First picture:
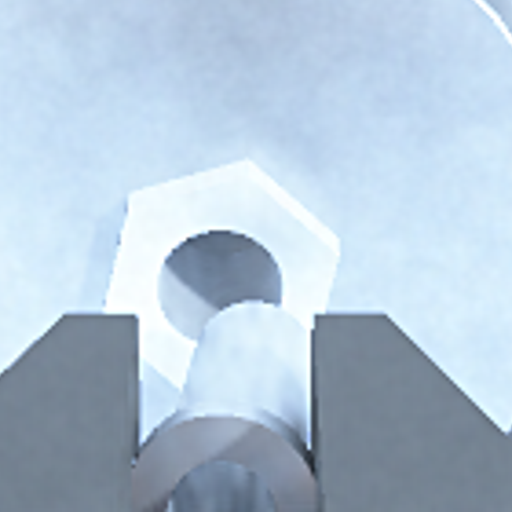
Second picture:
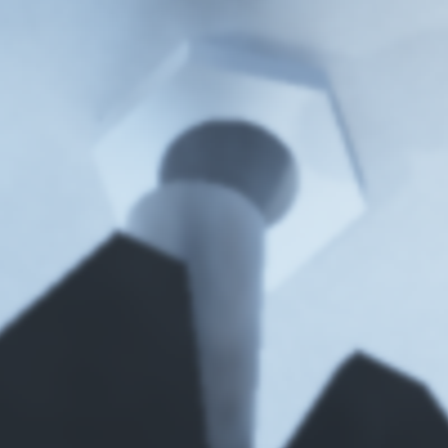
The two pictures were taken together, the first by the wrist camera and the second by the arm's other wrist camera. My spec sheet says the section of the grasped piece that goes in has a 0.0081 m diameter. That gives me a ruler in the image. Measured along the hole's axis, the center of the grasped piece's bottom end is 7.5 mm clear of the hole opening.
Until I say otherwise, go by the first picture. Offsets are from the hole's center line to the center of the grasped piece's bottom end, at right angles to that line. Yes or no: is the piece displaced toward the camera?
No
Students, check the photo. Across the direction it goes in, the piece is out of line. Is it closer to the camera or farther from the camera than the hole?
Farther
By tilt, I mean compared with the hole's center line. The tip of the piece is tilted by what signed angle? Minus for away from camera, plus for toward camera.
-11.1°
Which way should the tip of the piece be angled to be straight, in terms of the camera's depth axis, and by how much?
Toward the camera, 11.1°
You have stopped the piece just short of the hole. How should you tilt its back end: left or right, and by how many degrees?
Right, 4.9°
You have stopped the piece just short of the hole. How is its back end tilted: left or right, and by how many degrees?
Left, 4.9°
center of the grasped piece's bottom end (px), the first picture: (255, 365)
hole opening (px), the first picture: (219, 289)
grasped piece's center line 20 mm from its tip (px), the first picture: (224, 504)
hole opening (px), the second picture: (228, 179)
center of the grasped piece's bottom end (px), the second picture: (195, 230)
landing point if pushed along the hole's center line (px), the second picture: (201, 149)
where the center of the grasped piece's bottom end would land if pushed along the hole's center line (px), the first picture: (255, 302)
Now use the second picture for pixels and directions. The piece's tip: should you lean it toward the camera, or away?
away
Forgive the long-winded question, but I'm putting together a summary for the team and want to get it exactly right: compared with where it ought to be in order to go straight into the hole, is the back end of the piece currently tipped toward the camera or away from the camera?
Away
